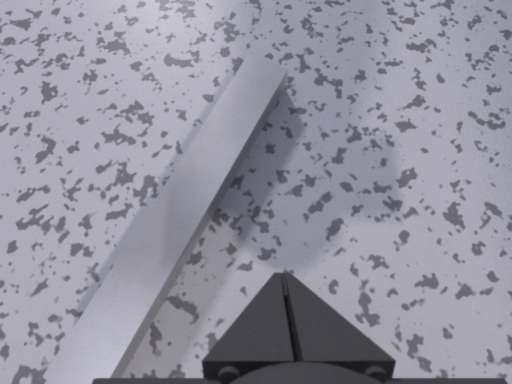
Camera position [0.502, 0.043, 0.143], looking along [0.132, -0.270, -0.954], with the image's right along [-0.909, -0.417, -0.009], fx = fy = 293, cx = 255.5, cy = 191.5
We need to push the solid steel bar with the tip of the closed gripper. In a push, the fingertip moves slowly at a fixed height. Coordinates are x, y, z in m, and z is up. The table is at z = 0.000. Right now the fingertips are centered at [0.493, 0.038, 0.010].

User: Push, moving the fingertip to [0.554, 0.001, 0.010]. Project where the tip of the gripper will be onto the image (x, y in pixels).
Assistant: [197, 157]

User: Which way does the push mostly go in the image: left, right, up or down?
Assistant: up

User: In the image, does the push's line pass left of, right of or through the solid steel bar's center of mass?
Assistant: Right of it

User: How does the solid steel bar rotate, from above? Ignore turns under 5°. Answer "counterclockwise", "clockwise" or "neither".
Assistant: counterclockwise

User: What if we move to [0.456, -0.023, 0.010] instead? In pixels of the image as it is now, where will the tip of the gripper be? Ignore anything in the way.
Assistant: [404, 194]

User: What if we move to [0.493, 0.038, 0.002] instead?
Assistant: [280, 283]

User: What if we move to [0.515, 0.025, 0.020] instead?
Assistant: [247, 230]

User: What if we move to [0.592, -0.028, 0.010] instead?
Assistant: [160, 86]

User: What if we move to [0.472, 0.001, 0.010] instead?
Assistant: [354, 225]
